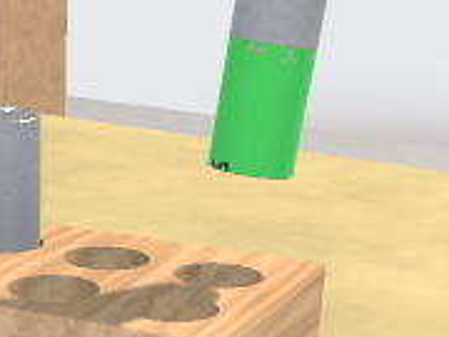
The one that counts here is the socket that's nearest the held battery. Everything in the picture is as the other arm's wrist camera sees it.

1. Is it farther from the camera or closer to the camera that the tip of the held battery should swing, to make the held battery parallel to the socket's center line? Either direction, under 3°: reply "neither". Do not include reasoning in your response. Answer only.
Farther

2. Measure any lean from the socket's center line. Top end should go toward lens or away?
toward

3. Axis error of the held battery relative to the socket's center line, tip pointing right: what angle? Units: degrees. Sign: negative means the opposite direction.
-6.0

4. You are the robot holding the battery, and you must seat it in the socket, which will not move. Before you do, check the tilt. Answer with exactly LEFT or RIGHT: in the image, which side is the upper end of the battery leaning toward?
RIGHT

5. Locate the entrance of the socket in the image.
(218, 275)

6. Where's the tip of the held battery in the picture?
(249, 171)

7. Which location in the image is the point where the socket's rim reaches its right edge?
(263, 277)

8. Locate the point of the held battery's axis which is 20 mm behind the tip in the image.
(267, 72)

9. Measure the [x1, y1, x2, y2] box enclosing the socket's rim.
[173, 262, 263, 287]

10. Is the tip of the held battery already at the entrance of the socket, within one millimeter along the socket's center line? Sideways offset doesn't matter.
No

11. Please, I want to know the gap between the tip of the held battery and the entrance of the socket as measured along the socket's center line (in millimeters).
23.8

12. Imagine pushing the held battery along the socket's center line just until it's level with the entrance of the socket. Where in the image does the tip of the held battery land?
(241, 282)
